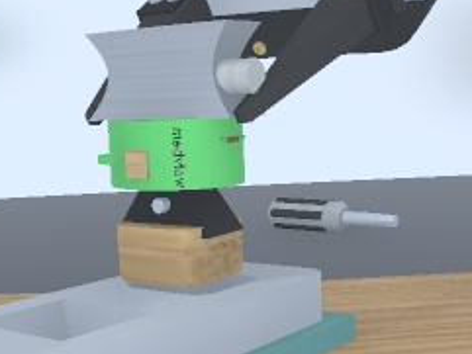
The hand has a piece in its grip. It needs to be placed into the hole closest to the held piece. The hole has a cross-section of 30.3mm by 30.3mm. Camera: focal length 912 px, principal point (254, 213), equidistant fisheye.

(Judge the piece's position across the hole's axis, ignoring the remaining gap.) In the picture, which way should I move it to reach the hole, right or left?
right
